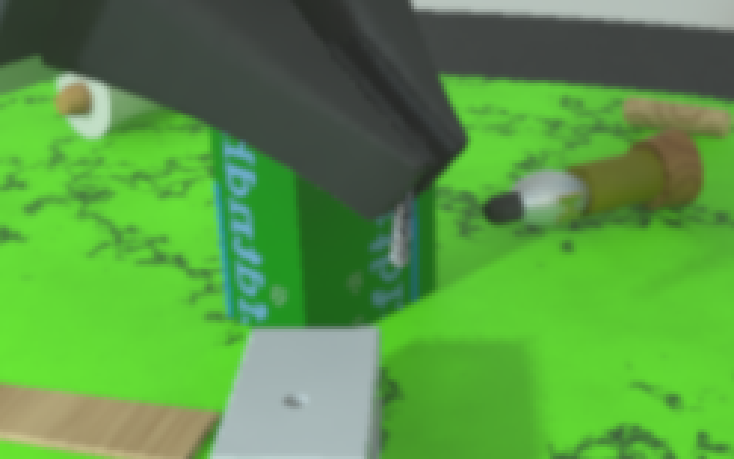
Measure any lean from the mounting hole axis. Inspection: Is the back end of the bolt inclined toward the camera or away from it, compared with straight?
The back end is inclined 14° toward the camera.
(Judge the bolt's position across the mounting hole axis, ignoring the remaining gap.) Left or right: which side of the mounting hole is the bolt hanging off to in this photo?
right
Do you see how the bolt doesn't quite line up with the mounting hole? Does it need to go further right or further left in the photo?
It needs to go further left.
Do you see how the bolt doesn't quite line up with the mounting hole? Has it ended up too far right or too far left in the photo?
It's ended up too far right.
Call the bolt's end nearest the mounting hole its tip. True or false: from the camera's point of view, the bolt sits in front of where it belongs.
False
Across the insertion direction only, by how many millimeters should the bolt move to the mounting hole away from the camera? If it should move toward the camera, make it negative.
-18 mm
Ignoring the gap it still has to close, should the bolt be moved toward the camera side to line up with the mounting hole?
Yes
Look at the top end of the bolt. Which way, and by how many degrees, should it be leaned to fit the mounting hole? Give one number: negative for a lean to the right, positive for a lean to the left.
+4°
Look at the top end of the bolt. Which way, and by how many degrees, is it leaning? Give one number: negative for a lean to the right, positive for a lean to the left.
-4°
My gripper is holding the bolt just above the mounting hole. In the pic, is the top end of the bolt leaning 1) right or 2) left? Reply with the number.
1
